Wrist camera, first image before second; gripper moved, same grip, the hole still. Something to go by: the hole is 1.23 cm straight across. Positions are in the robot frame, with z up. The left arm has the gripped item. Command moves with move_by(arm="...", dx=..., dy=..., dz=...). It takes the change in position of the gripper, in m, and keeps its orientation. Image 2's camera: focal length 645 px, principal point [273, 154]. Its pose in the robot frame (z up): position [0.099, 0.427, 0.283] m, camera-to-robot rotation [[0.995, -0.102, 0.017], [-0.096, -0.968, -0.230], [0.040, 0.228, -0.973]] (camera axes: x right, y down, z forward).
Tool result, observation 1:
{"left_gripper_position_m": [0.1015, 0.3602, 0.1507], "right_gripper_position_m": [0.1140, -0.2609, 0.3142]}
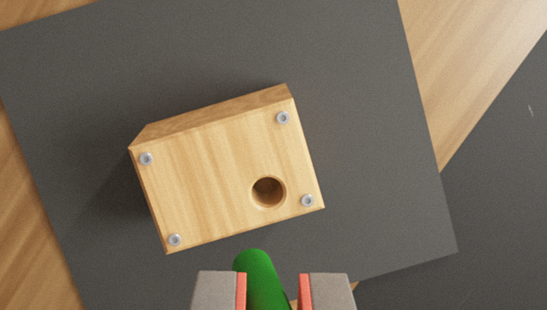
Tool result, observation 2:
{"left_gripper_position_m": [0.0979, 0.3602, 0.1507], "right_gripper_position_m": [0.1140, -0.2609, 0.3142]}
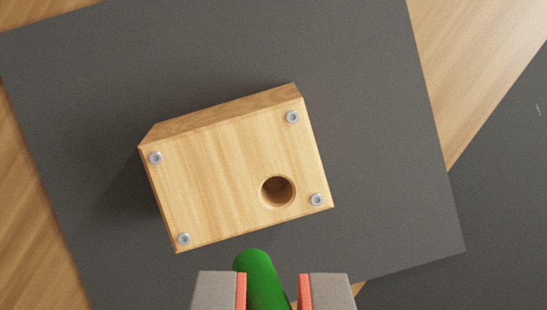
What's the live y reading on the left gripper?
0.3602
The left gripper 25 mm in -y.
move_by(arm="left", dx=0.0000, dy=-0.0250, dz=0.0000)
